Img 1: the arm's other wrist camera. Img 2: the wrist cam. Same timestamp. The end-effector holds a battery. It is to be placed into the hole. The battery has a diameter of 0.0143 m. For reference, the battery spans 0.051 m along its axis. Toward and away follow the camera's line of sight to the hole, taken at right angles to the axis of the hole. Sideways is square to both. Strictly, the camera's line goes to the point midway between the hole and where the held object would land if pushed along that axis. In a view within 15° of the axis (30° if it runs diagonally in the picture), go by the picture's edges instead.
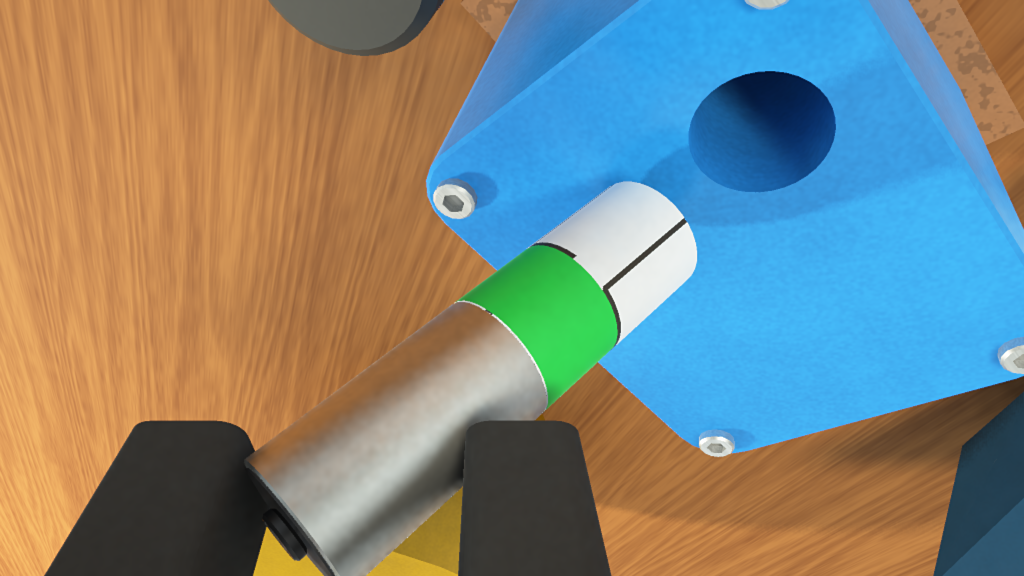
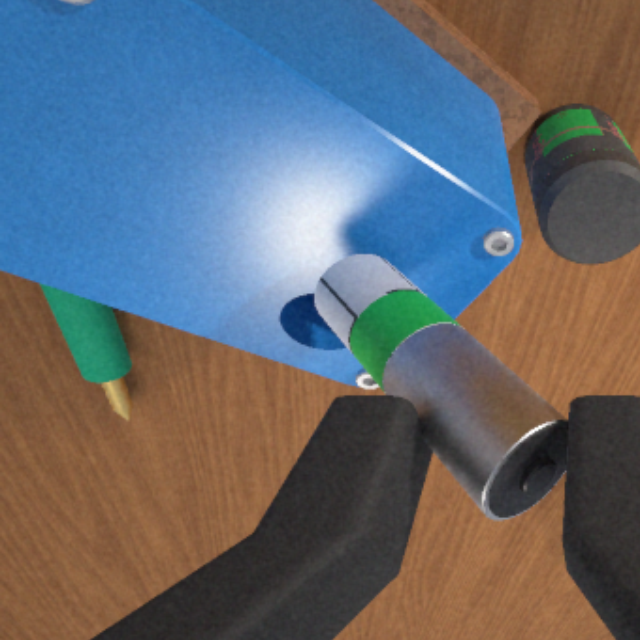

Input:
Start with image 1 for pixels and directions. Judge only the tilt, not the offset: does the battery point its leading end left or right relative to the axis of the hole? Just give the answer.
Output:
Right
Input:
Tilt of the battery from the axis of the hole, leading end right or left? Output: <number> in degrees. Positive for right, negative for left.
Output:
32
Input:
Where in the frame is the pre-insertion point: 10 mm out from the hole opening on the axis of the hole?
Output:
(762, 189)
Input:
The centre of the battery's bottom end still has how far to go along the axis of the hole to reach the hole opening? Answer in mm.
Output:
6 mm
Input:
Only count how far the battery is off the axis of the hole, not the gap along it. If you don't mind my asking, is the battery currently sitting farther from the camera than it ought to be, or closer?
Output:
farther
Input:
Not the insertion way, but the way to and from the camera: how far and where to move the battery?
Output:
10 mm closer to the camera
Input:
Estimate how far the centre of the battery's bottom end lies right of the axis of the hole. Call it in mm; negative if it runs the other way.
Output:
-12
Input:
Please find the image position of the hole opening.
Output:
(759, 135)
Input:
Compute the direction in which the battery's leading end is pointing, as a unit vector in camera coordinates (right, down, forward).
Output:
[0.70, -0.54, 0.47]
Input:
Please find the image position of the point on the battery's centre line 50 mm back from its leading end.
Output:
(291, 529)
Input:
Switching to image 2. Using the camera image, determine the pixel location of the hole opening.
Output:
(325, 322)
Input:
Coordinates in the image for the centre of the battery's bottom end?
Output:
(357, 290)
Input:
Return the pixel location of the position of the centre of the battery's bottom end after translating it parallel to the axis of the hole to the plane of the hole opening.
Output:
(362, 270)
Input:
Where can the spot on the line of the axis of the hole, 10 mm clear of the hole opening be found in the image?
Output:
(315, 360)
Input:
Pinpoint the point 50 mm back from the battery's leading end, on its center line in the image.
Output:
(534, 472)
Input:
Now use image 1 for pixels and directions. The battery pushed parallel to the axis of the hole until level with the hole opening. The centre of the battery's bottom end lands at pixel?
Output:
(651, 204)
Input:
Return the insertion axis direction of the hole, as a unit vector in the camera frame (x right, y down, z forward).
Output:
[0.22, -0.69, 0.69]
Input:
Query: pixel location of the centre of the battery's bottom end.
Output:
(647, 233)
